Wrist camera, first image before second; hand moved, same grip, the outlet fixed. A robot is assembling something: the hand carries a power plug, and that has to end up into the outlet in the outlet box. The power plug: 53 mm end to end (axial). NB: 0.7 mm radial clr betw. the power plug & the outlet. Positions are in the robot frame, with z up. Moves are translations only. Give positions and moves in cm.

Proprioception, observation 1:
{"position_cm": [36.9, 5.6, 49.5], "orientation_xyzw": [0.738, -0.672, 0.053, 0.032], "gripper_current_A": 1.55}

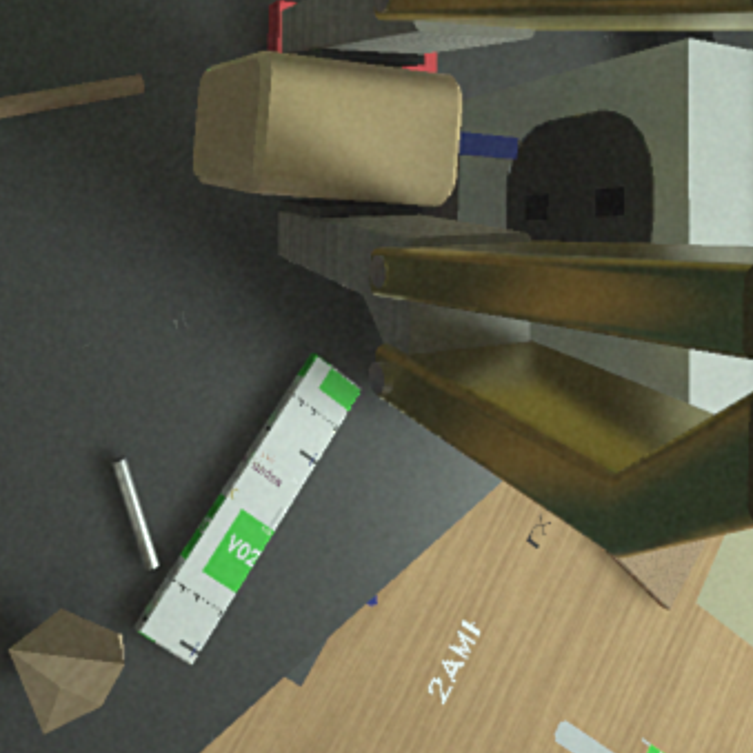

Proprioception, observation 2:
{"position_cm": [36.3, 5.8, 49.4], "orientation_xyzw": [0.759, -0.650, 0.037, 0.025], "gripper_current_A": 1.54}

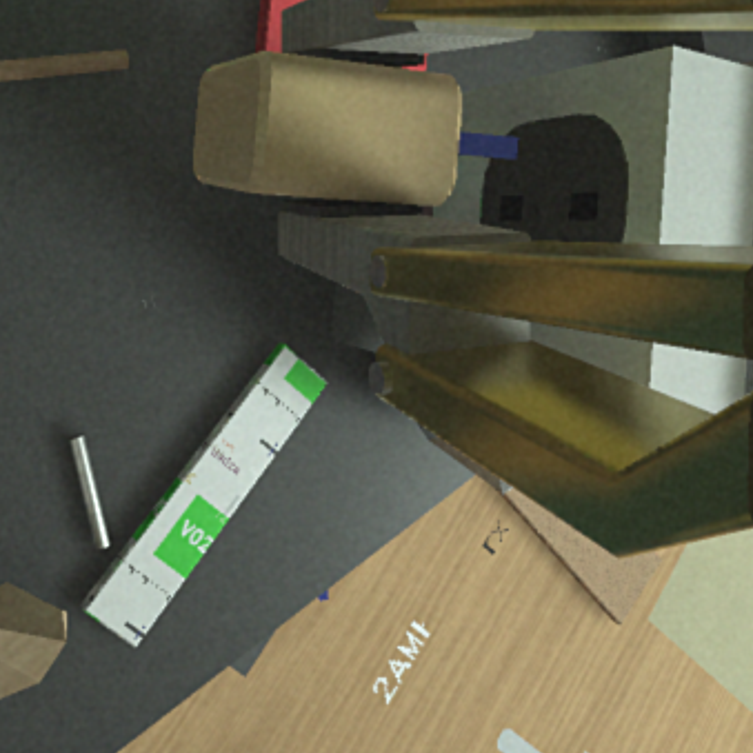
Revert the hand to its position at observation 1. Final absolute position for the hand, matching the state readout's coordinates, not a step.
[36.9, 5.6, 49.5]
